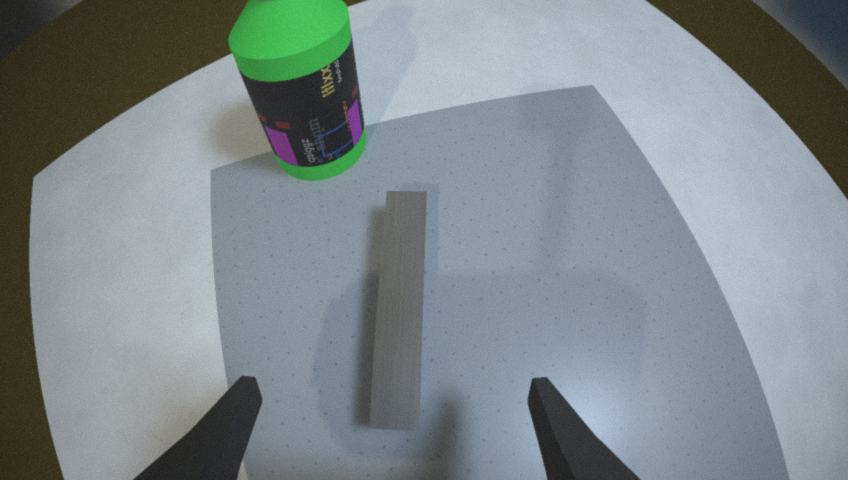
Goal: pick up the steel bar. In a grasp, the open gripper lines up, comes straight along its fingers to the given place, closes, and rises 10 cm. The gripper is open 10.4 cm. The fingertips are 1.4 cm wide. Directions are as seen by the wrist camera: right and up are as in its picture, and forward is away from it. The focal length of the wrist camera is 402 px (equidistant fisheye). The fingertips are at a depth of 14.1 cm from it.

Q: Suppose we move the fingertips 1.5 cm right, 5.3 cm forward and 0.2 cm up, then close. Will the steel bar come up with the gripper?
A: Yes.

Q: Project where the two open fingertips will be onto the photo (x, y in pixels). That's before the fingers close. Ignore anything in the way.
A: [327, 350] and [532, 347]

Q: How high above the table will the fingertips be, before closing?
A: 1.0 cm
